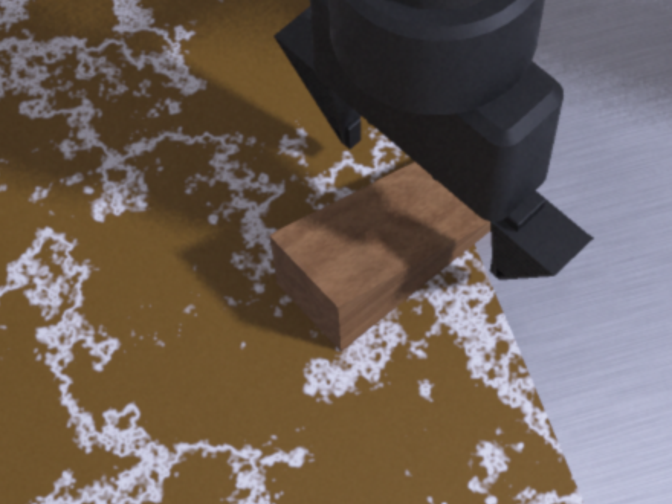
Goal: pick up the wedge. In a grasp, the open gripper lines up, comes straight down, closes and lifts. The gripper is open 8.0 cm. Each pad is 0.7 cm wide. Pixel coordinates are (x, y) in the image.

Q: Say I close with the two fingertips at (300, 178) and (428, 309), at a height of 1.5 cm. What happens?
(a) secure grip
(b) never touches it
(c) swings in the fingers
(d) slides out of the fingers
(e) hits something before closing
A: a
